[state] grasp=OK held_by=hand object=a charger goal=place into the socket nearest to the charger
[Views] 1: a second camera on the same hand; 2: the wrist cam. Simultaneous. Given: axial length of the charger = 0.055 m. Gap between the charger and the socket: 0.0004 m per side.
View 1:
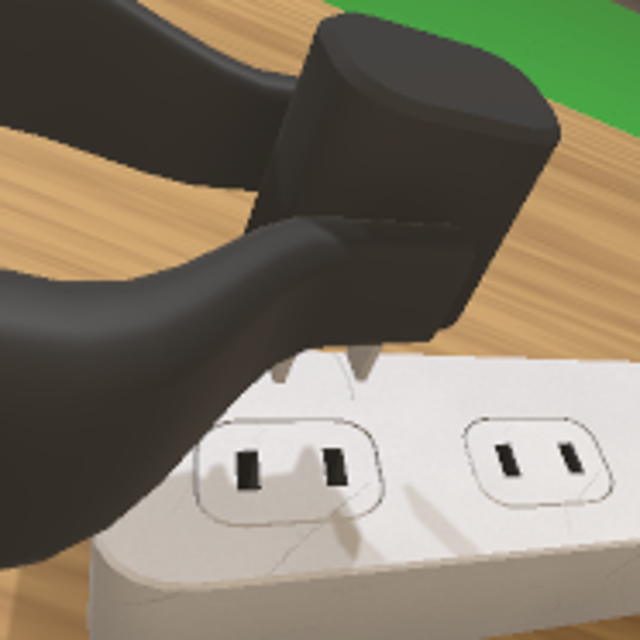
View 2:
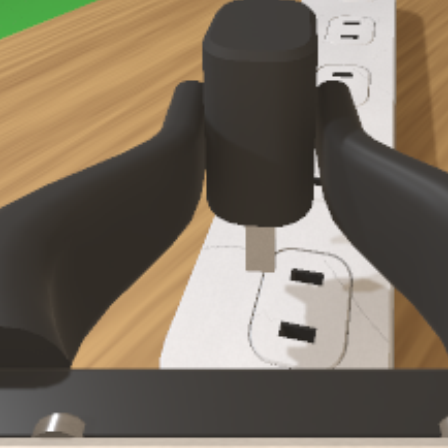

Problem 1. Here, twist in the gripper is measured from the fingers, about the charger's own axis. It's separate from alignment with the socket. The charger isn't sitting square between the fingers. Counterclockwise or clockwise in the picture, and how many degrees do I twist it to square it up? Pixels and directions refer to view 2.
Counterclockwise, 4.7°
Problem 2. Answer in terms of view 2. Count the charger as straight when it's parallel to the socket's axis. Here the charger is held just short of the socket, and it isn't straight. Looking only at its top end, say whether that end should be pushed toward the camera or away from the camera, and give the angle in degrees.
Toward the camera, 5.7°
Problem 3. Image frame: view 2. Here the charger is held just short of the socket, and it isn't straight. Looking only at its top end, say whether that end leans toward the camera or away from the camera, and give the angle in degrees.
Away from the camera, 5.7°
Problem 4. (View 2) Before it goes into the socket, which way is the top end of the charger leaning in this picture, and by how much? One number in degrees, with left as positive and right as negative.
-6.2°
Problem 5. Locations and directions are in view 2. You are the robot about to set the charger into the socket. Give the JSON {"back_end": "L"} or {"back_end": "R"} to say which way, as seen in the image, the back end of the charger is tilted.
{"back_end": "R"}
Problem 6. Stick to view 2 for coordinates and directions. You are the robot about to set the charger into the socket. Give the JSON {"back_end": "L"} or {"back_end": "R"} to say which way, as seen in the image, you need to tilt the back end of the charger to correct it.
{"back_end": "L"}
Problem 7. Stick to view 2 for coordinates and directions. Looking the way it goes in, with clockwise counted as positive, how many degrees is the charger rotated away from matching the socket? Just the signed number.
-10.1
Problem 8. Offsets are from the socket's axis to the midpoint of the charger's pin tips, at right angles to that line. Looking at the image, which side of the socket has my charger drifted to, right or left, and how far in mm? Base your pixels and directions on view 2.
Left, 7 mm
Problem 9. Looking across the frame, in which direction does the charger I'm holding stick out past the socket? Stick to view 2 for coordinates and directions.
To the left.
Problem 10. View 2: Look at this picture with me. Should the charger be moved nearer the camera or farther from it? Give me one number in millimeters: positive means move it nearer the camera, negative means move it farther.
+5 mm
